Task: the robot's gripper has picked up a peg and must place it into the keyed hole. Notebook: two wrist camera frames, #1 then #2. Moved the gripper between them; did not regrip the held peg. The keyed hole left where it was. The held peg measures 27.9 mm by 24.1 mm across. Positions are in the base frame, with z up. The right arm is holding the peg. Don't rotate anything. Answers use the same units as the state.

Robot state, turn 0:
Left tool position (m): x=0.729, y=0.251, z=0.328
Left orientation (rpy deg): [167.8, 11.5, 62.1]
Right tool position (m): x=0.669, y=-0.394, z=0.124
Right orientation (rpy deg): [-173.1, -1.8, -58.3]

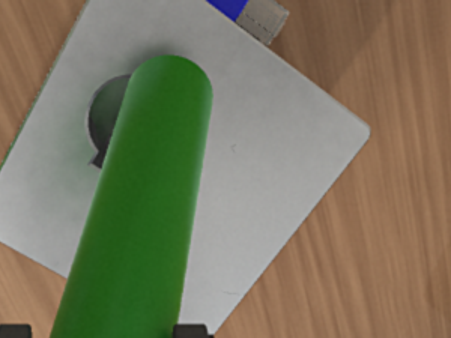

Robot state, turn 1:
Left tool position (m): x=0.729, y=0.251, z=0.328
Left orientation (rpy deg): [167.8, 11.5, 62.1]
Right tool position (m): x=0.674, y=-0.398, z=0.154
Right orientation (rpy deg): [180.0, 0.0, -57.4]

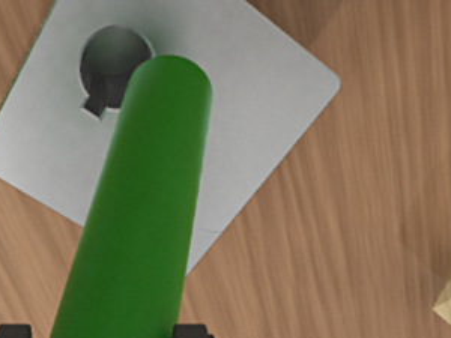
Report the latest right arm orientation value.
[180.0, 0.0, -57.4]
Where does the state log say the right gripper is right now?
x=0.674, y=-0.398, z=0.154
